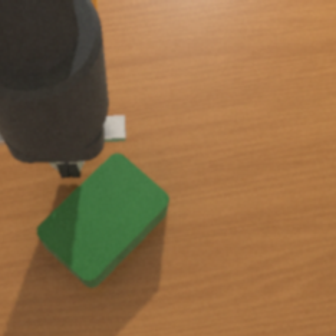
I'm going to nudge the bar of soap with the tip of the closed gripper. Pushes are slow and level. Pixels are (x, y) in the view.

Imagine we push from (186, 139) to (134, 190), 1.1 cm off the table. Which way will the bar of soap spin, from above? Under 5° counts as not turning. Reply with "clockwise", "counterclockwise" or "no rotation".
no rotation
